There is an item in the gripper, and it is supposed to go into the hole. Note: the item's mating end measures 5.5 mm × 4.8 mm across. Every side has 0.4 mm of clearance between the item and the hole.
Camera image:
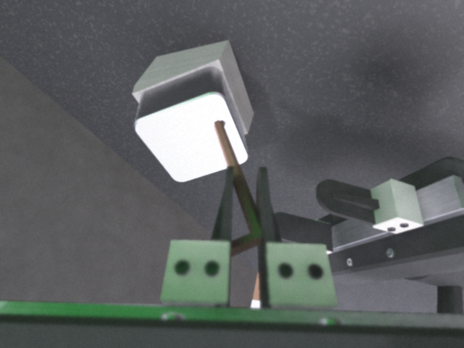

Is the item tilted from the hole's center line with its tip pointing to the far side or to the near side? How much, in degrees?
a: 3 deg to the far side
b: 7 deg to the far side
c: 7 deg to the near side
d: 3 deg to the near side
a
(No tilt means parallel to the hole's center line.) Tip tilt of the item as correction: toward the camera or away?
As correction, the tip should be tilted 3° toward the camera.
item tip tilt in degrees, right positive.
-8
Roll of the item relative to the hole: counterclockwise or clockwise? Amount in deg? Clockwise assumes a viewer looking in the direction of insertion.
Unclear from this view: probably between 18 deg clockwise and 15 deg counterclockwise. A closer look or another angle would help.
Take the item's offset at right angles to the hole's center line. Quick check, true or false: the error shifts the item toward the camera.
True
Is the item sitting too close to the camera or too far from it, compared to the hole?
Too close
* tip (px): x=217, y=123
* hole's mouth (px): x=221, y=123
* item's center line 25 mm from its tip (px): x=228, y=153
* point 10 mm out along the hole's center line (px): x=222, y=133
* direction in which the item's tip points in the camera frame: [-0.24, -0.67, 0.70]
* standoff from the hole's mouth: 24.3 mm
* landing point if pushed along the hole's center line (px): x=214, y=98
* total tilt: 8 deg
